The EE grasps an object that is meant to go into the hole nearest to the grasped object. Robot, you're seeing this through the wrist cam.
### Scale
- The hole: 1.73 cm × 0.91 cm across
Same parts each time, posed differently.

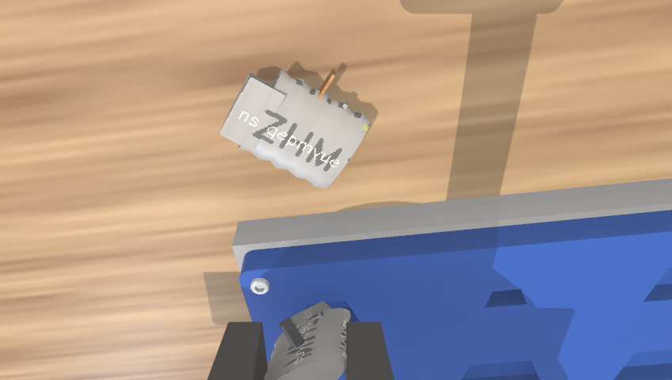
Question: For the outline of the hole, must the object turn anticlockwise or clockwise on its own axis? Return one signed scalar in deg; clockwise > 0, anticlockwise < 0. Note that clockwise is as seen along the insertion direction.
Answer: 23
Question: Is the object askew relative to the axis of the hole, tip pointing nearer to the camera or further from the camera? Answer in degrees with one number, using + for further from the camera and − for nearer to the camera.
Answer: 21
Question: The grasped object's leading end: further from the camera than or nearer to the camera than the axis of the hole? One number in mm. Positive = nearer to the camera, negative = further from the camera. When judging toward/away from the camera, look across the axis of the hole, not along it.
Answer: -1

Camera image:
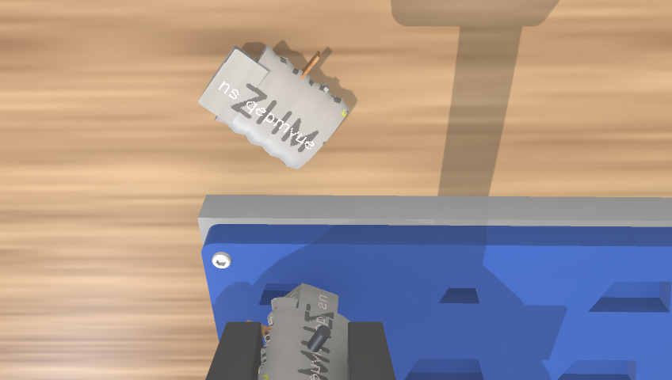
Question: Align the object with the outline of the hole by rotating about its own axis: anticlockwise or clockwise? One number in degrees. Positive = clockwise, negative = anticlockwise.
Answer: -24
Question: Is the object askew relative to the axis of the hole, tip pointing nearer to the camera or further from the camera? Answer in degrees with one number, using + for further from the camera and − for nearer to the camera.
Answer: -2
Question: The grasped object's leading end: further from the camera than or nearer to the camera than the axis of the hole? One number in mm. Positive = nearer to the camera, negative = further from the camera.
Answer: 4

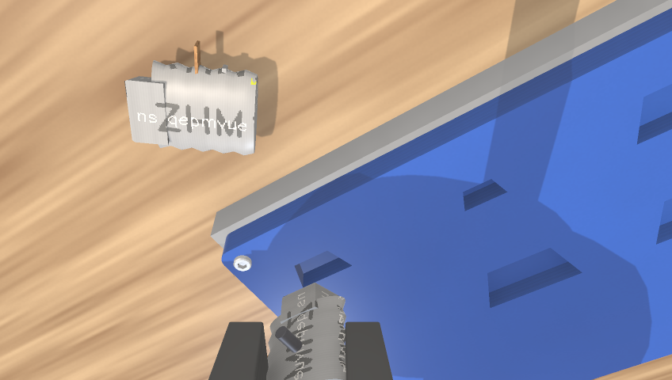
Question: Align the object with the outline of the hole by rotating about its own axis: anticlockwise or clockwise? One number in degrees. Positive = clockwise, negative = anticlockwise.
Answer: 0
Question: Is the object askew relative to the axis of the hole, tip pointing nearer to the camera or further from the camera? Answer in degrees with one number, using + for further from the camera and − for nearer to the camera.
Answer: 0
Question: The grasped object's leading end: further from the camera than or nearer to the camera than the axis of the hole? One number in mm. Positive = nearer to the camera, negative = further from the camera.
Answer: -3

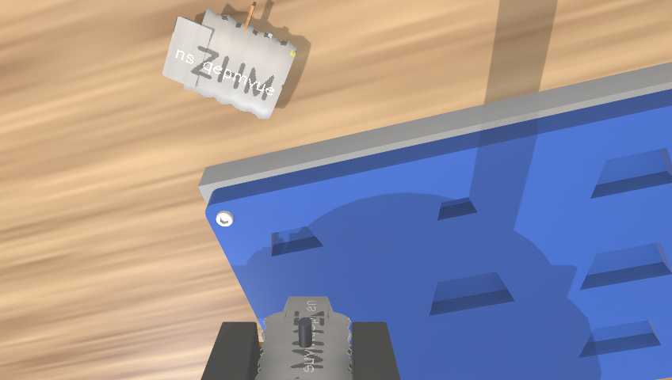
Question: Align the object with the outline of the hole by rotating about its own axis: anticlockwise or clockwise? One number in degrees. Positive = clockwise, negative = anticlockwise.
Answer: -15
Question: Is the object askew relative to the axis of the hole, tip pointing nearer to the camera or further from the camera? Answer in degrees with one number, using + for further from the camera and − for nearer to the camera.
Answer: 9
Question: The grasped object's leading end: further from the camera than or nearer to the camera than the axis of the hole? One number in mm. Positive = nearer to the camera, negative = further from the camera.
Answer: -6

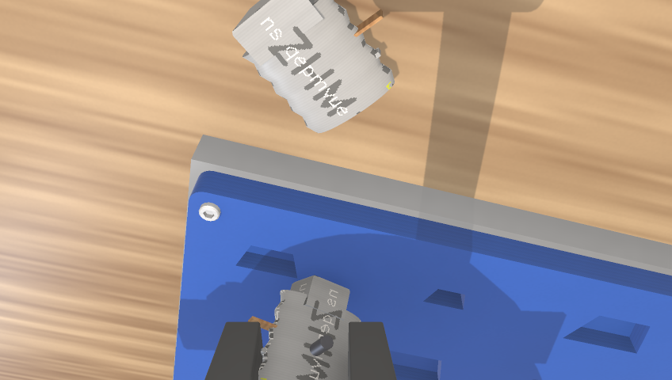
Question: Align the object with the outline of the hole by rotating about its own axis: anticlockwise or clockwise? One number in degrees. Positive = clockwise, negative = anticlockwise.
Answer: -13
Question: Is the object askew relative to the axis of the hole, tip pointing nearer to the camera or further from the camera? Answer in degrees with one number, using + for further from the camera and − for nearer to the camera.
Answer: -14
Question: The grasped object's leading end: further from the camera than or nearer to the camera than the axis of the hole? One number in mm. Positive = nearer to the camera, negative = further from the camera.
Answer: -6

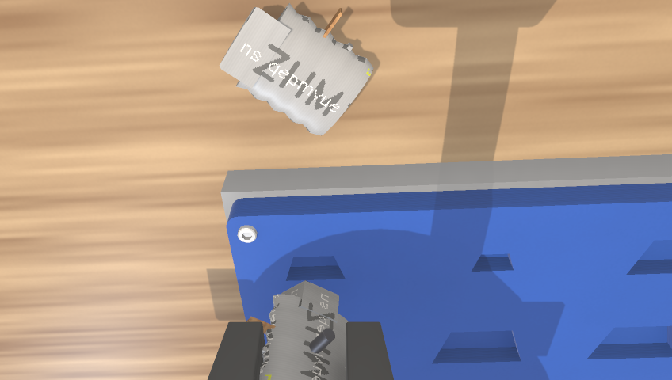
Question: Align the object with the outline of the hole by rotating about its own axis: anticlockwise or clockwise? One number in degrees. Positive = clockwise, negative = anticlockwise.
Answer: -34
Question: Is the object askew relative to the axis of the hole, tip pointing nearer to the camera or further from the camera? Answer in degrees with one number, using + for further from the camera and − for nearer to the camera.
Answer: -6
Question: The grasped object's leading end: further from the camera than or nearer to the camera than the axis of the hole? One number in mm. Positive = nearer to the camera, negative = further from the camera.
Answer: -5

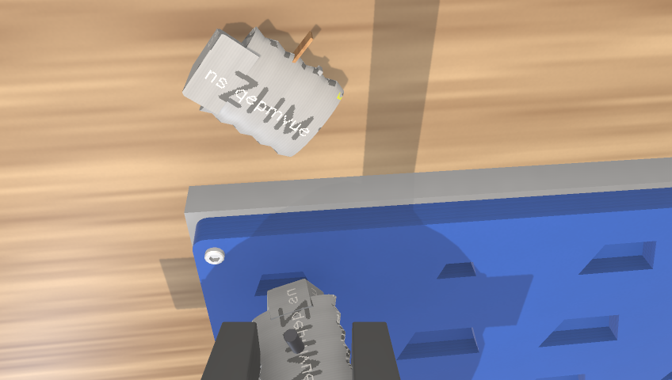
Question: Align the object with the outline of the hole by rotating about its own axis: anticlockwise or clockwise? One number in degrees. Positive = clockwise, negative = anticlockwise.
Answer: 14
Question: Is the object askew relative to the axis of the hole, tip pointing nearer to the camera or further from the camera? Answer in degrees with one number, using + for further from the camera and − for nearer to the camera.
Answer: -6
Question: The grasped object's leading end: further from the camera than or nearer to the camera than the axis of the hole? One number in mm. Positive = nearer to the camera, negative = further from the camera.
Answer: 1

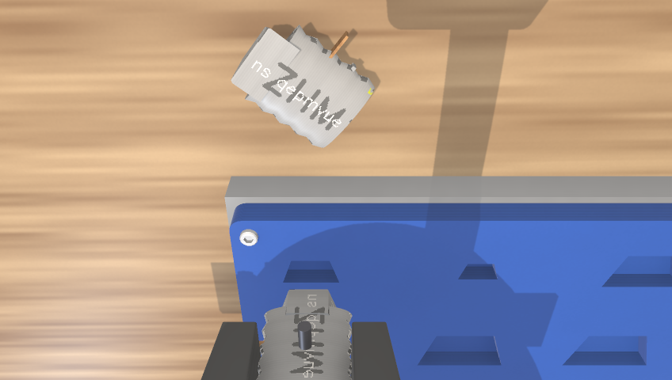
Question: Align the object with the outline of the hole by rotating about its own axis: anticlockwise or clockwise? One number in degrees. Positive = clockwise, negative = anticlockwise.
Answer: 0
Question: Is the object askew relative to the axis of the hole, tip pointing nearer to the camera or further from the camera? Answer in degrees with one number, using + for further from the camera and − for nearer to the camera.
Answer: 0
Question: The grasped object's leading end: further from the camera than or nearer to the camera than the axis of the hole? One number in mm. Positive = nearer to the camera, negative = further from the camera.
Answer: 0
